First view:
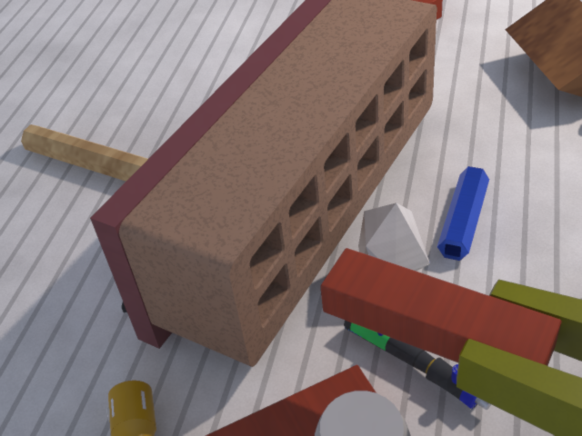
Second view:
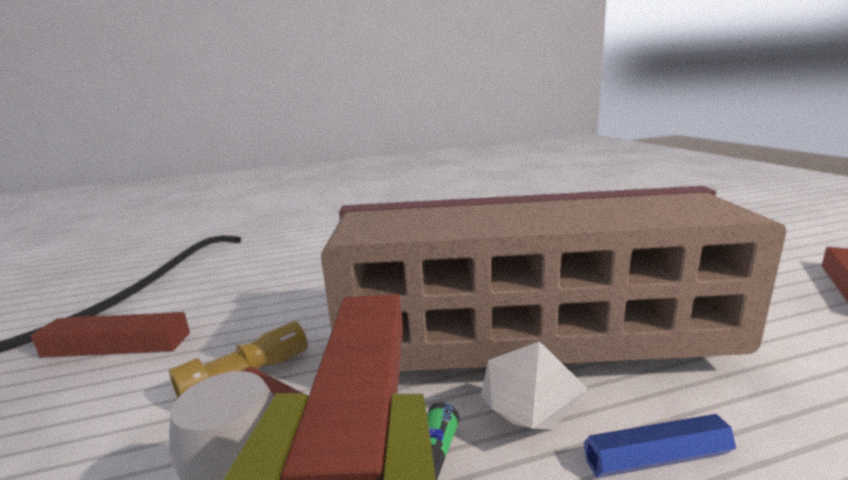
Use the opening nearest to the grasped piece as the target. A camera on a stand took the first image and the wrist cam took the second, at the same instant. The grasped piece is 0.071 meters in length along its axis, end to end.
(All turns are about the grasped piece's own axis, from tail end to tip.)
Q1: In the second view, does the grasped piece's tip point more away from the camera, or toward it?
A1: Away
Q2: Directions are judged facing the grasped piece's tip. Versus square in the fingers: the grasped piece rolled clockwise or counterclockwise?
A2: Clockwise
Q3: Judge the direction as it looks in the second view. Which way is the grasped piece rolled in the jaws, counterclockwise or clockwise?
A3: Counterclockwise
